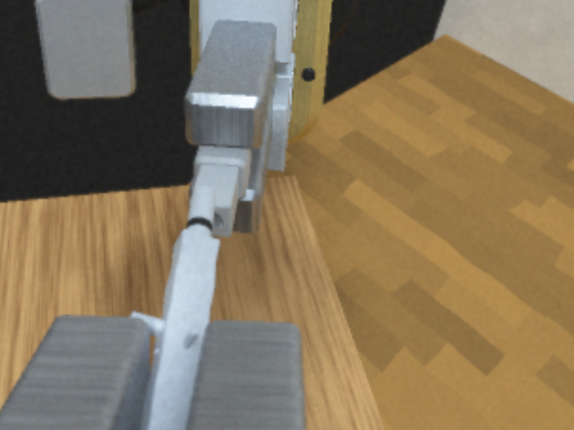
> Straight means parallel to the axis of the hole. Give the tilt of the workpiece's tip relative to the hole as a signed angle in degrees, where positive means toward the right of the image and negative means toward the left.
-4°

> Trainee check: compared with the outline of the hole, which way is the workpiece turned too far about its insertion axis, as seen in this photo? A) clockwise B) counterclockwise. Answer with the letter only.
A

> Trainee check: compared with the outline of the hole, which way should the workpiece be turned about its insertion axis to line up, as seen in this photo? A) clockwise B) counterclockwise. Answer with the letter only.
B

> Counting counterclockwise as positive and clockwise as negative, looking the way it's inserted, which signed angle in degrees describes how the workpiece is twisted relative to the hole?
-23°

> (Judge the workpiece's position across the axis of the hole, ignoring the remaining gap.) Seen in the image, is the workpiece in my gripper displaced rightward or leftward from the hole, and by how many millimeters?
Leftward, 2.3 mm

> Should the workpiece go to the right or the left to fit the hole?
It should go to the right.

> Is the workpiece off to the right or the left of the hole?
It's off to the left.

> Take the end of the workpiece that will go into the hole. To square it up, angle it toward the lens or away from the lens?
Away from the lens

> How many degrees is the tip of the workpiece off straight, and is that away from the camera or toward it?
5°, toward the camera

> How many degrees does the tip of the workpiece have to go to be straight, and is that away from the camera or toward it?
5°, away from the camera

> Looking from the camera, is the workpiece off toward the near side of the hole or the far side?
Near side

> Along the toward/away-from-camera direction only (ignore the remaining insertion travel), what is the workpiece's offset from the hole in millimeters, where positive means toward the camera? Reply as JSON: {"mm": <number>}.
{"mm": 10.6}
